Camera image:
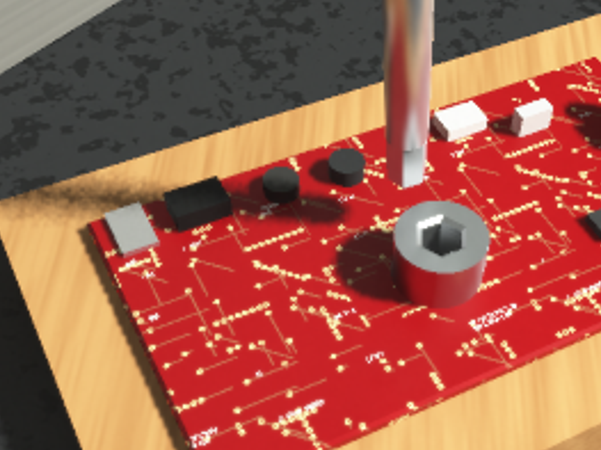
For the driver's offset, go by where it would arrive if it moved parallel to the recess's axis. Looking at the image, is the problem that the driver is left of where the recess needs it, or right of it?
It's left of it.
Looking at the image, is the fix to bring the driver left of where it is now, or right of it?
The fix is to bring it right.
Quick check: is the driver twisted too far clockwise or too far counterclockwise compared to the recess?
clockwise
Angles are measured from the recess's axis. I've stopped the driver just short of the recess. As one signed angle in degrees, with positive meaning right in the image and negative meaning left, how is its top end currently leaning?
-3°
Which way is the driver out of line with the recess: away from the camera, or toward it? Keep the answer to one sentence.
It is out of line away from the camera.
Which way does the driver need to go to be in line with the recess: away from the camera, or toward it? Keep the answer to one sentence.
It needs to go toward the camera.
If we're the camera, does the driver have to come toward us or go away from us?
toward us
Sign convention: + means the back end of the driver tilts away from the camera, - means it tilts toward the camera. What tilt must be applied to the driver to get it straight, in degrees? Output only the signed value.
+6
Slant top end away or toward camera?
away
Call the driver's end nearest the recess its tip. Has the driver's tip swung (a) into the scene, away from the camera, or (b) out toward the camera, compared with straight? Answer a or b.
a
